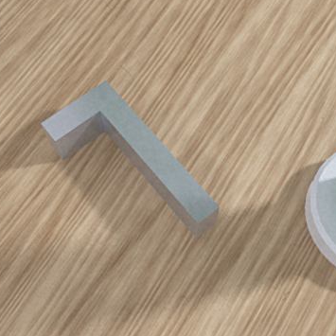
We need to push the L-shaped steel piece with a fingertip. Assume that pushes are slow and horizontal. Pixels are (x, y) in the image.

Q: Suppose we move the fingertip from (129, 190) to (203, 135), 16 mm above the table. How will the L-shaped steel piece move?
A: It slides, and turns counterclockwise by about 45° (seen from above).
